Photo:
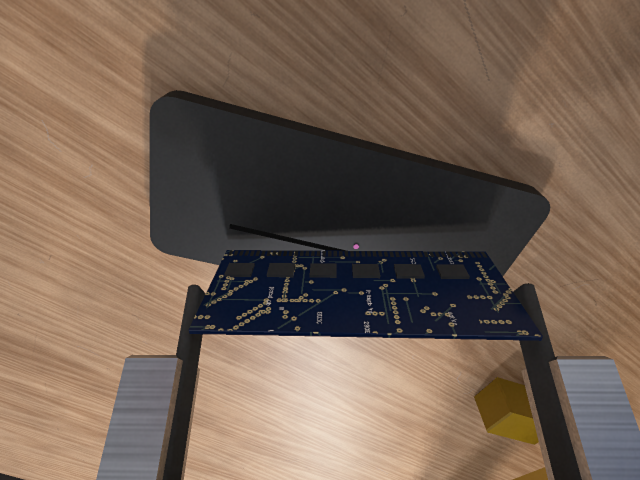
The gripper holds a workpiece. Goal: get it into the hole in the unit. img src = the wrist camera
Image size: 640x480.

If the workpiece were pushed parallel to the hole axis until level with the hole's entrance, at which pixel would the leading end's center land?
x=352, y=245
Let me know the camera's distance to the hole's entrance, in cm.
13.7 cm
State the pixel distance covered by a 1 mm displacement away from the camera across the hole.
2.1
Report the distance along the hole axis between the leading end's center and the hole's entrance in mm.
4.2 mm
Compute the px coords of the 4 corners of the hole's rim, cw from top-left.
x=235, y=224, x=462, y=277, x=460, y=280, x=234, y=229
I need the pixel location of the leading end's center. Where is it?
x=353, y=252
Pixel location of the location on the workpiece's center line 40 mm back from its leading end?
x=360, y=332
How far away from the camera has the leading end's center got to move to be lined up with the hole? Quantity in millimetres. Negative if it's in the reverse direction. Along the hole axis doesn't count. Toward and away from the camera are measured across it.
3.9
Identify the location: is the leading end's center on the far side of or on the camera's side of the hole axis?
camera's side
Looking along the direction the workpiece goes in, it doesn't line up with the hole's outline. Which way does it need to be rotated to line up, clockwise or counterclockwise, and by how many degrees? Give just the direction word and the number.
clockwise 16.2
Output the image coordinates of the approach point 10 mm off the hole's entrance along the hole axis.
x=354, y=270
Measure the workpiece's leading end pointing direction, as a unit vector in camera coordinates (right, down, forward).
[0.05, -0.52, 0.85]
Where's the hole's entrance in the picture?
x=352, y=254
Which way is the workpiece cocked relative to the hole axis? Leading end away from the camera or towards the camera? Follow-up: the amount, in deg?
away, 3.9°
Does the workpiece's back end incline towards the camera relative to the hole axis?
yes
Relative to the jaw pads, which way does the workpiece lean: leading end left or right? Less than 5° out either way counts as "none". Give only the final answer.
none
